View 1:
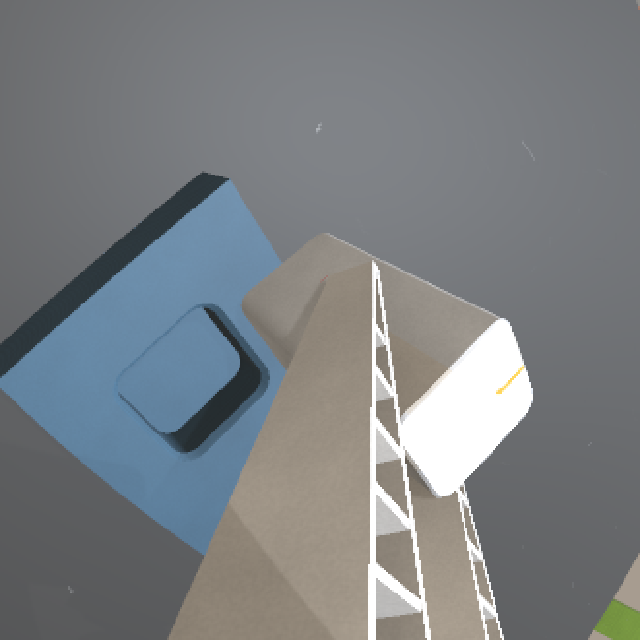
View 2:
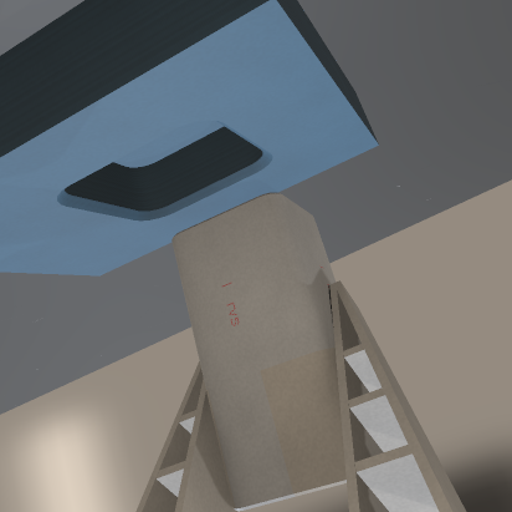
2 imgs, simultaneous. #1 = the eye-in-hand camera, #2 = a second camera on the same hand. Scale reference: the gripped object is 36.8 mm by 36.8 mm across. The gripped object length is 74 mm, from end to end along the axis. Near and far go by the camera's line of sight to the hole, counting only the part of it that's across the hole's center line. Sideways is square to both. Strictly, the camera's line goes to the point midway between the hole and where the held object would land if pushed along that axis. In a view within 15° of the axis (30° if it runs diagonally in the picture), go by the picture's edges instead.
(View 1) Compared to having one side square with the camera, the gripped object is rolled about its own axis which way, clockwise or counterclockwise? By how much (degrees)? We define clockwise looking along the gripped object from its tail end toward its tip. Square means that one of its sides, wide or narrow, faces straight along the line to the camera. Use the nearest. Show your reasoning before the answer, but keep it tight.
Across its tip, its midline runs from (265, 340) to (348, 269)
Square to the camera, that would run from (275, 349) to (339, 259)
So it's rolled about 18° clockwise
=> clockwise, 18°
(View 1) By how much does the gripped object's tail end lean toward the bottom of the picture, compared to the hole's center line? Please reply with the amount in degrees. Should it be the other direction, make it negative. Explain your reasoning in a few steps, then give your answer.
Tip at (307, 304)
50 mm back along its center line: (409, 373)
If it were straight, that would be at (421, 357)
The difference has a component of 20.0 px toward the bottom of the picture
At about 3.85 px/mm, that's 20.0 / 3.85 = 5.2 mm
Its tail end leans asin(5.2 / 50) = 6° that way, so its tip points toward the top of the picture
=> 6
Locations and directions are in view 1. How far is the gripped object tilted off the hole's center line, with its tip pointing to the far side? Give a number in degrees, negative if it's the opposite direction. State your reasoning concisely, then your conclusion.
If it were straight, the gripped object would be seen about 40° from end-on
It's seen about 39° from end-on
Its tail end leans 40 - 39 = 1° to the near side, so its tip points to the far side
=> 1
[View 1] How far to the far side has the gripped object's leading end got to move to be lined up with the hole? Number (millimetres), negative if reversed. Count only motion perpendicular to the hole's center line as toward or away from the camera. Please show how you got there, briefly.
View 1: tip at (307, 304), hole at (196, 386)
View 2: tip at (245, 226), hole at (173, 178)
Let g be the gap along the axis, d the offset away from view 1's camera, and s the offset downward in view 1
s ≈ -41.1 mm
In view 1 it looks 8.2 mm out along the axis: 0.58 g + 0.8 d + 0.15 s = 8.2
In view 2 it looks 20.7 mm out along the axis: 0.93 g + 0.24 d - 0.28 s = 20.7
Solving: g = 6.5 mm, d = 13.3 mm
=> -13.3
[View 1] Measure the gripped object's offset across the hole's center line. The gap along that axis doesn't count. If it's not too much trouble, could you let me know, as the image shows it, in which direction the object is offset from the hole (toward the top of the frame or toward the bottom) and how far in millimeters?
Toward the top of the frame, 41.1 mm
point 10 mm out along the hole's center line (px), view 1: (211, 399)
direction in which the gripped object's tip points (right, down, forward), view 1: [-0.59, -0.22, 0.78]
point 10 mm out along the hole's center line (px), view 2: (185, 216)
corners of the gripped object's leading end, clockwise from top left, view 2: (167, 237), (273, 189), (314, 217), (223, 256)
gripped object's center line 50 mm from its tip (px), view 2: (292, 389)
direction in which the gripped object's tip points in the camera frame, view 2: [-0.28, -0.89, 0.37]
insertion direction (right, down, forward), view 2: [-0.33, -0.90, 0.28]
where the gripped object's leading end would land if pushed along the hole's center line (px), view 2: (239, 207)
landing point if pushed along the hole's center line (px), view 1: (296, 298)
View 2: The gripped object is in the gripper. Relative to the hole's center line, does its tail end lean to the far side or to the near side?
near side
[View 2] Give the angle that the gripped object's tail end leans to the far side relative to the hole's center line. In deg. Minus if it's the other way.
-5
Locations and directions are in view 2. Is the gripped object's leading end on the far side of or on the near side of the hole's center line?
far side
